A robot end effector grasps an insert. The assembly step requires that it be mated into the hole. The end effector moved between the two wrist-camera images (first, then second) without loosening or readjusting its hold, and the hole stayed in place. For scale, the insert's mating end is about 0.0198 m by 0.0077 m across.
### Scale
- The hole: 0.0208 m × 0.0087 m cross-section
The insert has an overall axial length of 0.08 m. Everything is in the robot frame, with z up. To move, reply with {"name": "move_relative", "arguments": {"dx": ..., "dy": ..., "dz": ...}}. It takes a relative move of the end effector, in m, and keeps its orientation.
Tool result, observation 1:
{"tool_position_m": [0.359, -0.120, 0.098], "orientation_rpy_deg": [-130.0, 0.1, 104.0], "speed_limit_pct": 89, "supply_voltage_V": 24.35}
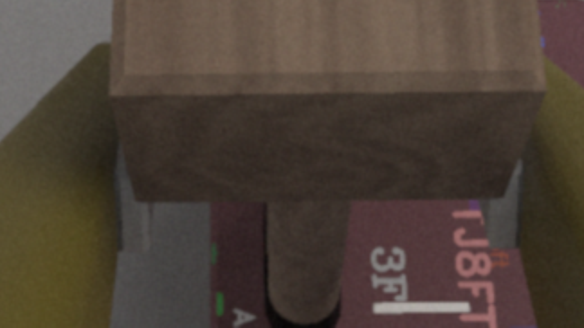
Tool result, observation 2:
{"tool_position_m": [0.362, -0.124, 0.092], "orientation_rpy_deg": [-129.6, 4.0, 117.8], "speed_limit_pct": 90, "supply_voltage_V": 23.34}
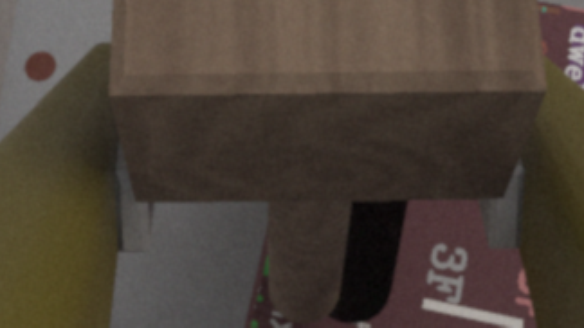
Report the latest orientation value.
[-129.6, 4.0, 117.8]
